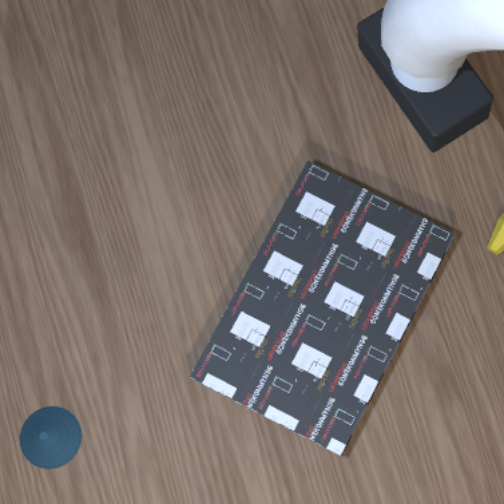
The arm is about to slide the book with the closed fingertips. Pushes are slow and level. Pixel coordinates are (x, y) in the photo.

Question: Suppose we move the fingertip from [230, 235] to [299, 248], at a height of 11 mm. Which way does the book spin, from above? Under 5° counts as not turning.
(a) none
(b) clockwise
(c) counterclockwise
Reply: b

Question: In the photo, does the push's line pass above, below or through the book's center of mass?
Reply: Above it

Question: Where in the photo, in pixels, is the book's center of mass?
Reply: [324, 306]

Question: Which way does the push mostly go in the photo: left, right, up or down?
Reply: right
